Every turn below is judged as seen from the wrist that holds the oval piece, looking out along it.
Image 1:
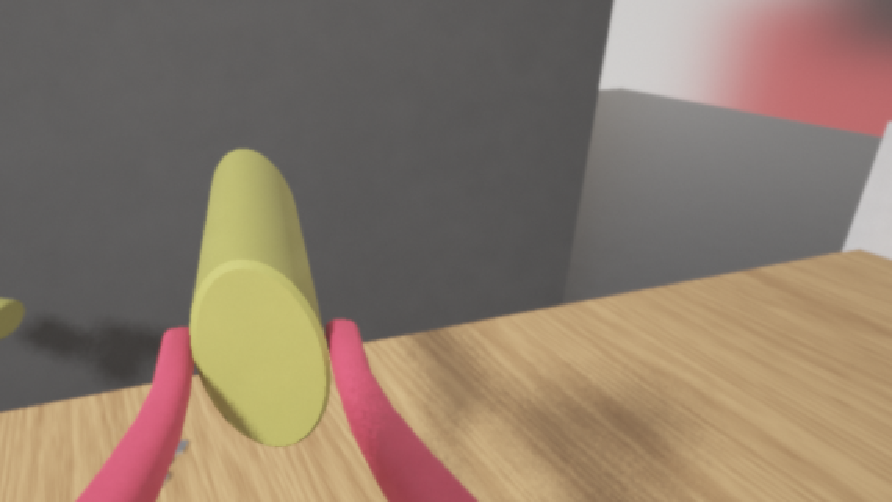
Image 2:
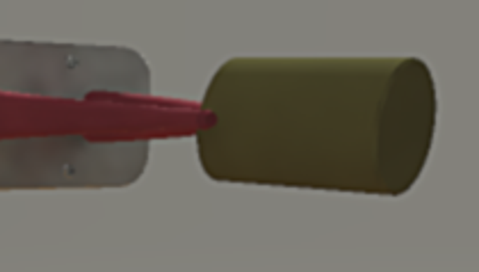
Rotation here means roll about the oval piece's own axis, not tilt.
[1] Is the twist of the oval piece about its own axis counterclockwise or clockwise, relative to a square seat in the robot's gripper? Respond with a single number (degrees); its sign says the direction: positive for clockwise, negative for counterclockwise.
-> -13
